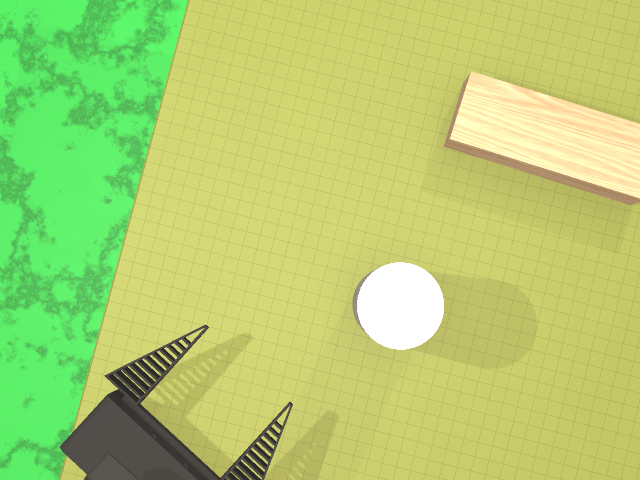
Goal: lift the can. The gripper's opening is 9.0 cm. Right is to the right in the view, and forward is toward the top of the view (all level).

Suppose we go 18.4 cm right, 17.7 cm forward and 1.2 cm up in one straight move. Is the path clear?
No.
